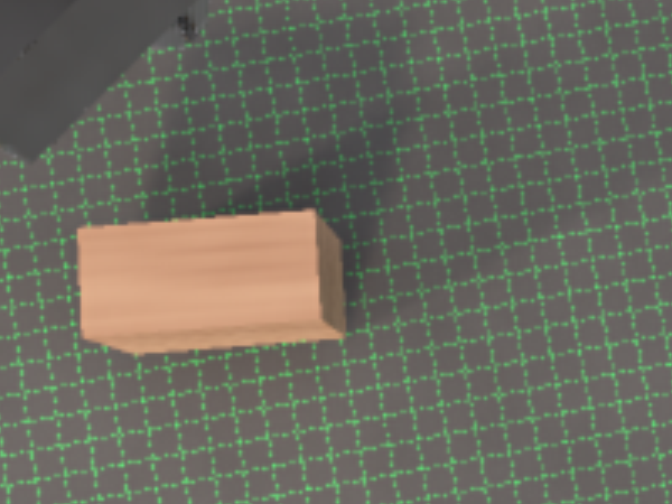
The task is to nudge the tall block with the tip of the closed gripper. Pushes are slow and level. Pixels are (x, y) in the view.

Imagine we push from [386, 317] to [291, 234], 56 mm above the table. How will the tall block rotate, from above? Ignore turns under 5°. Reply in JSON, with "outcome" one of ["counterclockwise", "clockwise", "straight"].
{"outcome": "counterclockwise"}
